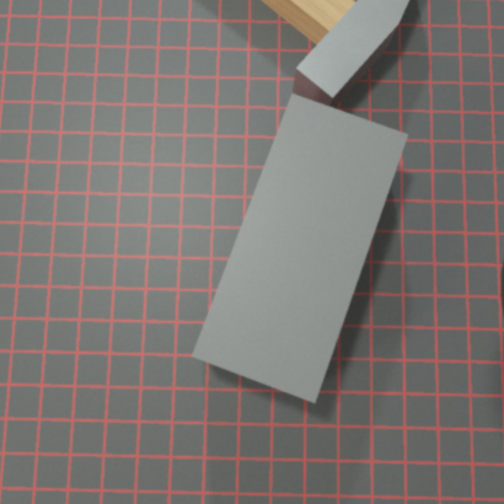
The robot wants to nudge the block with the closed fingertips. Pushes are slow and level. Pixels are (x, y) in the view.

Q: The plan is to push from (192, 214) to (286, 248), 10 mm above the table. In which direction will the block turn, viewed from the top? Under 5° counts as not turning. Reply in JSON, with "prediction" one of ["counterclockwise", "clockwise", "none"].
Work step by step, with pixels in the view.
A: In the view, it goes mostly right.
The center of mass is at (299, 248).
The push's line passes through the center of mass.
Pushing right, through the center of mass, slides it with almost no turn.
Answer: {"prediction": "none"}
